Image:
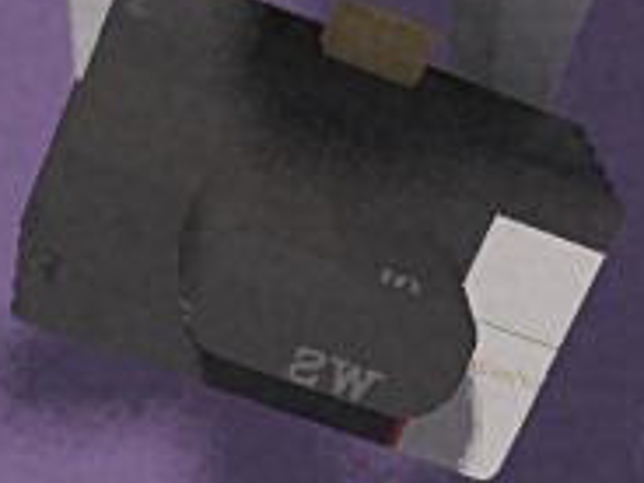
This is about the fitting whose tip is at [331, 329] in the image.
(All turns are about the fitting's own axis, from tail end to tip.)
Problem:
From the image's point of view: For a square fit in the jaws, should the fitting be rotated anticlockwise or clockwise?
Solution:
anticlockwise
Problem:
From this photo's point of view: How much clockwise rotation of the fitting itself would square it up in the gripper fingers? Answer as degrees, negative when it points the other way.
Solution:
-17
